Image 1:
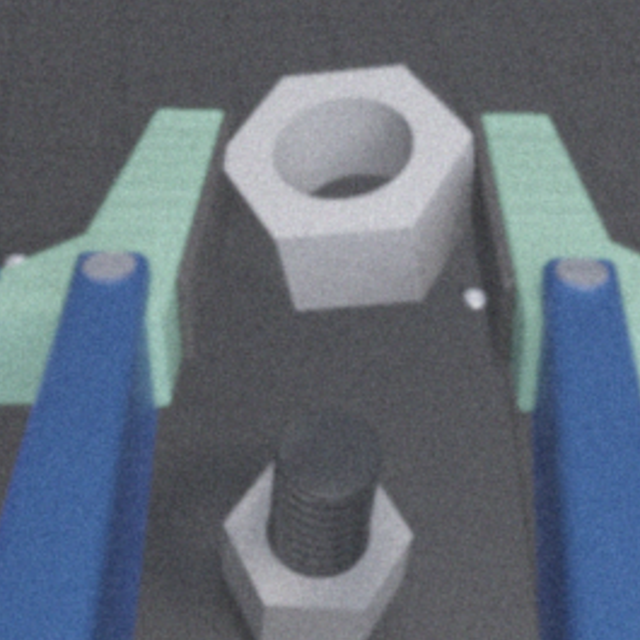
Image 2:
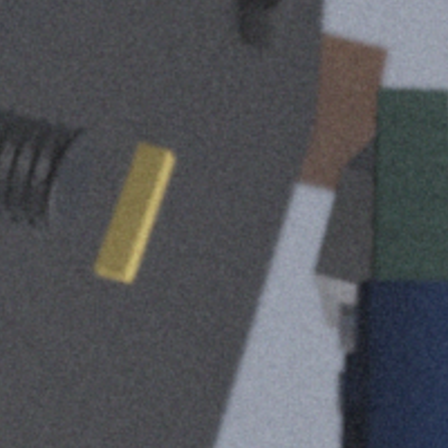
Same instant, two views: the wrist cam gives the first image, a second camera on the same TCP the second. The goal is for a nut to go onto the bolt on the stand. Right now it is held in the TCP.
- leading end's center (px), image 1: (357, 222)
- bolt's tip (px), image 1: (329, 450)
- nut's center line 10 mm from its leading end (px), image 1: (347, 167)
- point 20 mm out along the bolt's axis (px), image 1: (341, 359)
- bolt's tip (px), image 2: (74, 182)
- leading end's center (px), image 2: (352, 226)
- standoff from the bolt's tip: 40.4 mm
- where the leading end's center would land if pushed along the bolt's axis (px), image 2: (87, 157)
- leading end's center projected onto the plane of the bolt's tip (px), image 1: (330, 424)
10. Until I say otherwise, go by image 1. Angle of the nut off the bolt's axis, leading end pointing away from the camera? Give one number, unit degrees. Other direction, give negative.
9
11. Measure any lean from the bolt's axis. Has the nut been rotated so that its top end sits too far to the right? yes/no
no
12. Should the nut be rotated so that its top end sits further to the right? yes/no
yes
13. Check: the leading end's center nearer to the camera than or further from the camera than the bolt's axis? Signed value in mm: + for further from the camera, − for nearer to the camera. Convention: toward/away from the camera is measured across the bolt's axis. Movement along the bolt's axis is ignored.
4.6
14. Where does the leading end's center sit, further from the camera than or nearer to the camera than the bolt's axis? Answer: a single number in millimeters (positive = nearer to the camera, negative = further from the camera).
-4.6
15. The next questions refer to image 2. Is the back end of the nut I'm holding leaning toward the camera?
Yes.
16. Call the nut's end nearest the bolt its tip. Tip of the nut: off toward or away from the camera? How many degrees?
Away, 15°
